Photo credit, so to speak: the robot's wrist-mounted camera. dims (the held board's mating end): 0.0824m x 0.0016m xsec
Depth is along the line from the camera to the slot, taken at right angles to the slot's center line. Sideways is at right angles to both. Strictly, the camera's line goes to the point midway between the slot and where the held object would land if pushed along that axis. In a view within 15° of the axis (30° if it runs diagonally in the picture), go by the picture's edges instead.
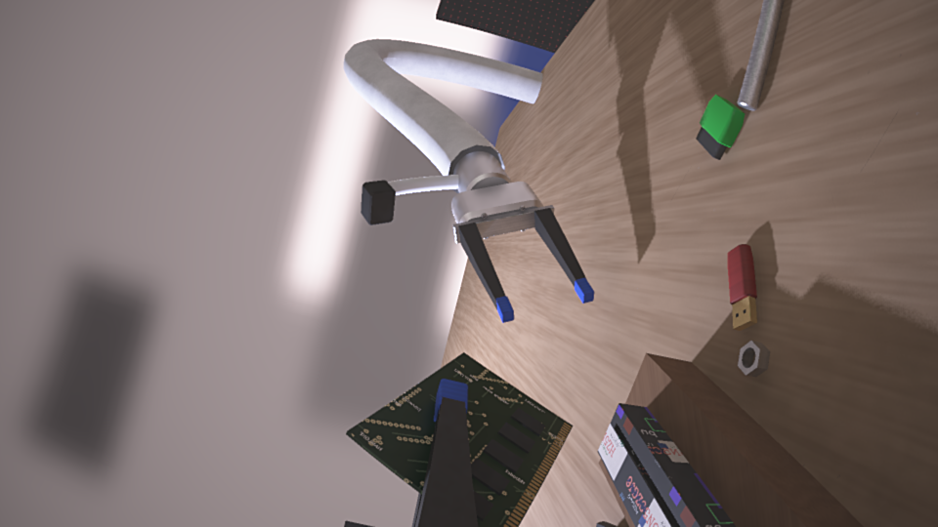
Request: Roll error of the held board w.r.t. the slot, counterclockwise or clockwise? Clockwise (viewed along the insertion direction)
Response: Clockwise

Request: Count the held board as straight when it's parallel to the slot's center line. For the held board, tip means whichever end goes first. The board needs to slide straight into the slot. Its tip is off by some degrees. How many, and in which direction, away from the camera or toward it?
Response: 15 degrees, toward the camera.

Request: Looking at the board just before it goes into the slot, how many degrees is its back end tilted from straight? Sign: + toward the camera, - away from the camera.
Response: -15°

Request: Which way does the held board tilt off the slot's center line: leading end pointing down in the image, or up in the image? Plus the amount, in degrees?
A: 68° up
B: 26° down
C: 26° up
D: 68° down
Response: B

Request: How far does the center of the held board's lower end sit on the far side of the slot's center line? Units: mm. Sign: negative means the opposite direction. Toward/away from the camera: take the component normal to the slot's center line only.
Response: -1

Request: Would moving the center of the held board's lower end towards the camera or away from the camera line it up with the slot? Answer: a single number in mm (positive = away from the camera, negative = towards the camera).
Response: +1
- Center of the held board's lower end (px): (545, 477)
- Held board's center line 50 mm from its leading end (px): (431, 397)
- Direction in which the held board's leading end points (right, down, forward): [0.81, 0.52, -0.28]
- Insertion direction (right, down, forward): [0.96, 0.24, 0.13]
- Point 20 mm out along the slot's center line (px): (604, 478)
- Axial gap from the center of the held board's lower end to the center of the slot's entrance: 43 mm
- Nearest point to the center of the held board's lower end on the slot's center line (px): (545, 472)
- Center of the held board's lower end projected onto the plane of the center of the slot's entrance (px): (650, 487)
